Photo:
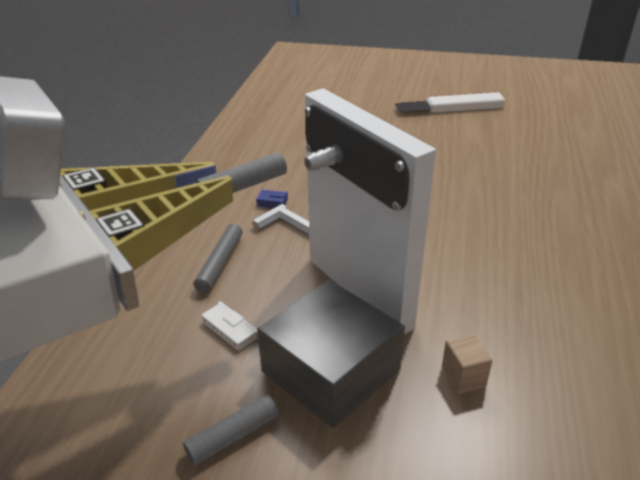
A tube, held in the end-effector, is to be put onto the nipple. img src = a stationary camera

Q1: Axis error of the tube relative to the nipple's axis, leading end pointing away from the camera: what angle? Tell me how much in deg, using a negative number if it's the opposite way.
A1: -3
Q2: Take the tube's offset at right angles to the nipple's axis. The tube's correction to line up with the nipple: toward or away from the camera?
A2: Toward
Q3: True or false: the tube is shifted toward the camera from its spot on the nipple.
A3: False
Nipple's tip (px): (308, 164)
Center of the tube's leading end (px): (281, 163)
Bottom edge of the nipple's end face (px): (310, 171)
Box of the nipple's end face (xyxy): [303, 157, 312, 171]
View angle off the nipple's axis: 61 degrees
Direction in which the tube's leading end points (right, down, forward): [0.83, -0.37, 0.42]
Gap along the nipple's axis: 10.0 mm
